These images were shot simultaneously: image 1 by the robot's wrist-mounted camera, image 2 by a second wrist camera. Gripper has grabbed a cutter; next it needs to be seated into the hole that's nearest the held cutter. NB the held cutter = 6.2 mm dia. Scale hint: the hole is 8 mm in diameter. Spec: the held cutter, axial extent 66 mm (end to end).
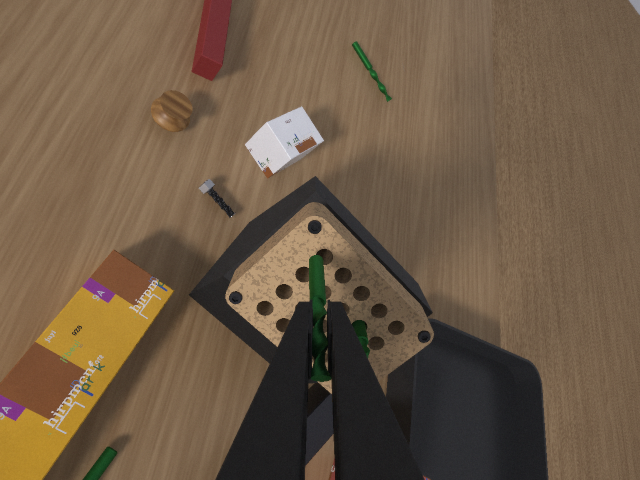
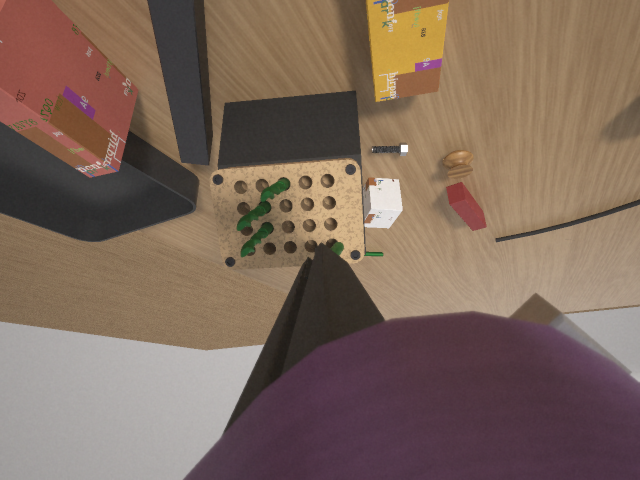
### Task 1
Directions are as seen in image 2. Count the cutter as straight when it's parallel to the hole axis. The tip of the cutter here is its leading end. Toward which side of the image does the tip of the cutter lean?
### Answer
Right
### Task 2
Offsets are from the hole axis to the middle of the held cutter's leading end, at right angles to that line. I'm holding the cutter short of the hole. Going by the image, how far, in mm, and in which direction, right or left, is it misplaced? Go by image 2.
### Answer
3.9 mm, right
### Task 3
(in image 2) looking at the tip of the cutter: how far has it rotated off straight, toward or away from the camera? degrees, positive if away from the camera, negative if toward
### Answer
+4°
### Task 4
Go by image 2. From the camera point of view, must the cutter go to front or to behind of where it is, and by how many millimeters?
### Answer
To behind, 1.8 mm
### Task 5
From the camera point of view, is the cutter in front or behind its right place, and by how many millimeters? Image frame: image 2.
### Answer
In front, 1.8 mm
